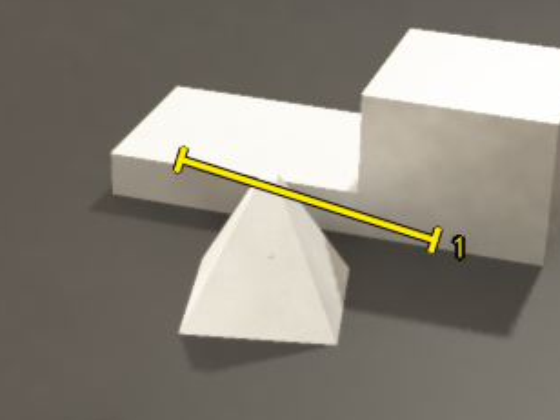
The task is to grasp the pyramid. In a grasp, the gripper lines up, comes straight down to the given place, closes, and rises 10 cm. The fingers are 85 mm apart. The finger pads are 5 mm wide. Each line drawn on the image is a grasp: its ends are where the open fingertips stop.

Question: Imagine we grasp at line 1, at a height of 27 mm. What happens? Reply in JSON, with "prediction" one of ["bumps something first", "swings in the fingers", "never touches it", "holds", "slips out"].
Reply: {"prediction": "never touches it"}
